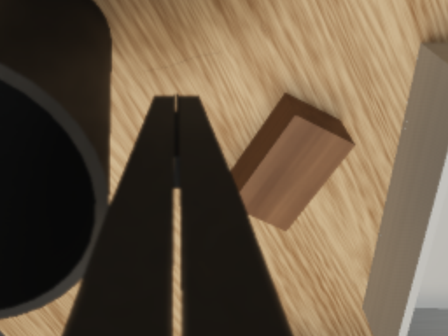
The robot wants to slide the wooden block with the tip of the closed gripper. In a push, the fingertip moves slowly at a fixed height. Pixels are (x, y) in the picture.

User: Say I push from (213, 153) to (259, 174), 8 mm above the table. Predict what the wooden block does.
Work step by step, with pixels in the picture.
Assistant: In the picture, it goes mostly right.
The center of mass is at (285, 162).
The push's line passes below the center of mass.
Pushing right, below the center of mass, turns it counterclockwise.
Answer: It slides, and turns counterclockwise by about 30° (seen from above).
